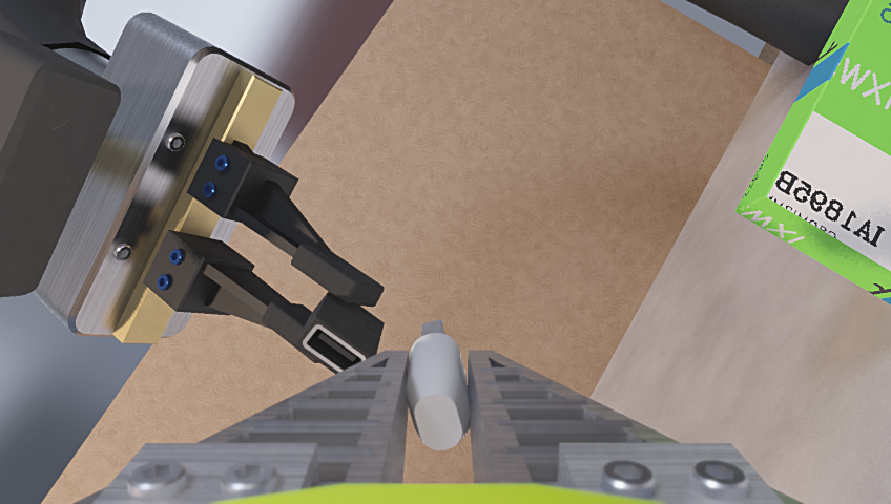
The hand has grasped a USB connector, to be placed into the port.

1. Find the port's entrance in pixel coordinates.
[334, 351]
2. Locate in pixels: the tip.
[438, 346]
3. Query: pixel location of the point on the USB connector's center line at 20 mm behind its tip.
[438, 382]
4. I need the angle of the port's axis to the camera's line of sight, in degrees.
24
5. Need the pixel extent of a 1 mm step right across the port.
4.5
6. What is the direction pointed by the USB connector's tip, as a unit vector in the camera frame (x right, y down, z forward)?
[0.00, -0.21, 0.98]
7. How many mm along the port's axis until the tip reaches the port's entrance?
1.7 mm
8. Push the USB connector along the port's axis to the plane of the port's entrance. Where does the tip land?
[438, 343]
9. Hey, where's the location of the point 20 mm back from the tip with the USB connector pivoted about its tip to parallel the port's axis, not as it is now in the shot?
[437, 385]
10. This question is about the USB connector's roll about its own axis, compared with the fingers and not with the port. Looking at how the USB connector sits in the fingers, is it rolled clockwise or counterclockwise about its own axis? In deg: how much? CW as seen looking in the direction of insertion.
15° counterclockwise
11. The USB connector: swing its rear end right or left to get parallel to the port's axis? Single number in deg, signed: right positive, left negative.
0
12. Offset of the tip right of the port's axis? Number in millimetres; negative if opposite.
22.2
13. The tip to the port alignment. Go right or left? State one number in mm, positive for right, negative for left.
-22.2
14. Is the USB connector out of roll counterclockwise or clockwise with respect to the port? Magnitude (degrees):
37° clockwise
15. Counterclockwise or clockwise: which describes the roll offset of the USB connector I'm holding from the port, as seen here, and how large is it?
Clockwise, 37°.
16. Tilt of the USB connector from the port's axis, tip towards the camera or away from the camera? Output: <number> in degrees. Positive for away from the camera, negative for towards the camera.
2
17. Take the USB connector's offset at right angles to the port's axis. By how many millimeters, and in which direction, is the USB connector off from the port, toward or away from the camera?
7.1 mm toward the camera
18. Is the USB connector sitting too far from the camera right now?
No
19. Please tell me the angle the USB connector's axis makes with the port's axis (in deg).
2
